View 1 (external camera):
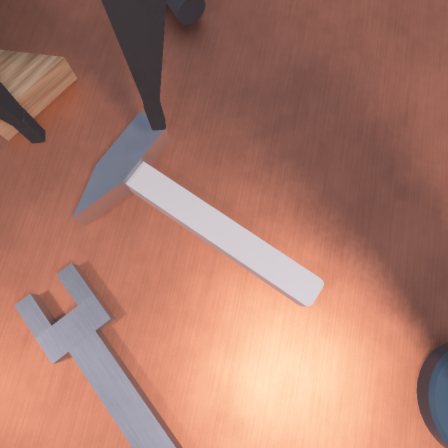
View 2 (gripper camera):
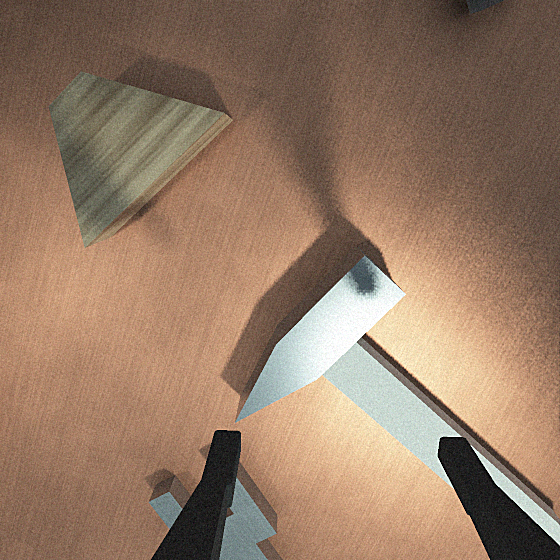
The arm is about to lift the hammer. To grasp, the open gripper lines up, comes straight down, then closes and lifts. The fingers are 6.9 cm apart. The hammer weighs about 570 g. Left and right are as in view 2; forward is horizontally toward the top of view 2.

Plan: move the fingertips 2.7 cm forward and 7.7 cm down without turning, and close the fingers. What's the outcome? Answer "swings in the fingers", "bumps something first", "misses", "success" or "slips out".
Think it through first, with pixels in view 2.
Open fingertips: (256, 301) and (393, 305)
Their height above the table: 1.8 cm
Way in: clear.
The fingers overlap it by 1.0 cm from their tips.
Width at the pads: 3.8 cm
Once gripped, the pads press on it about 25° from head-on.
Weight: about 570 g
Center of mass: (333, 341), 2.3 cm horizontally from the middle of where it's gripped
That's more twist than the pads can resist.
Answer: swings in the fingers
